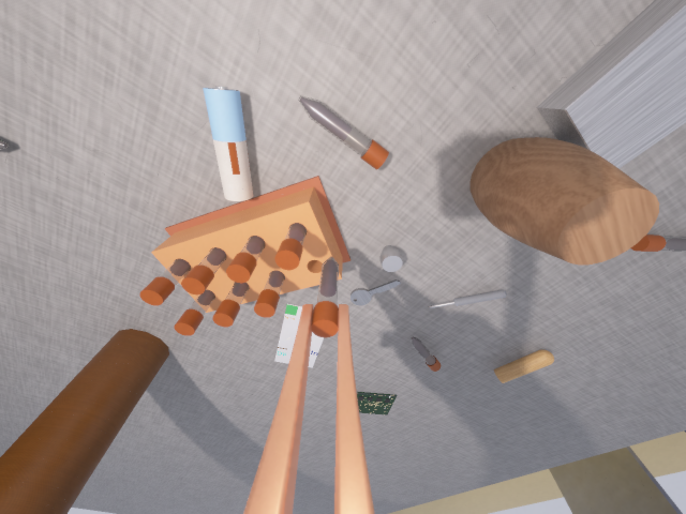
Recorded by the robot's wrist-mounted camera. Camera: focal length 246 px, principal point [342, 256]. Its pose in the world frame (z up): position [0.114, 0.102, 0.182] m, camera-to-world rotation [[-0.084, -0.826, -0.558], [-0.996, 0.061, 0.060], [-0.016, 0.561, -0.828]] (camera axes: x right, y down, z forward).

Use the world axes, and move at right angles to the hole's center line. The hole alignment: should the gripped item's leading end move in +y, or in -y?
+y

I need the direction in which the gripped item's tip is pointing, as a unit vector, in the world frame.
[0.01, 0.00, -1.00]

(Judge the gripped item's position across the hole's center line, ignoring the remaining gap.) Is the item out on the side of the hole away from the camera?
No

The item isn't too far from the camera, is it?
No, it isn't.

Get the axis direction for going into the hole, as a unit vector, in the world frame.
[0.00, 0.00, -1.00]

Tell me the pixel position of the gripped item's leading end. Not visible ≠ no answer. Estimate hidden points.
[331, 258]

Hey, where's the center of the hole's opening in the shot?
[315, 266]

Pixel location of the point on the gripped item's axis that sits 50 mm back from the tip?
[326, 304]

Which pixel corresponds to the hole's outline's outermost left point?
[307, 265]

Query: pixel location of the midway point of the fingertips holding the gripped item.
[326, 308]

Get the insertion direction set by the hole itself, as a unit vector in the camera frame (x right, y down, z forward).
[0.02, -0.56, 0.83]

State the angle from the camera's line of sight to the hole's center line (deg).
37°

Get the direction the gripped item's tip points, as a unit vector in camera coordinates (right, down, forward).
[0.02, -0.57, 0.82]

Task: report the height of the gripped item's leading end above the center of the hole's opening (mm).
3 mm

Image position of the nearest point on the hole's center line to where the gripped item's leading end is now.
[314, 268]

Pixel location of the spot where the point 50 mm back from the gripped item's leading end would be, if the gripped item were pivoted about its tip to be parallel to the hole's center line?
[326, 304]

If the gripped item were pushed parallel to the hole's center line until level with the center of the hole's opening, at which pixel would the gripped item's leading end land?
[331, 256]
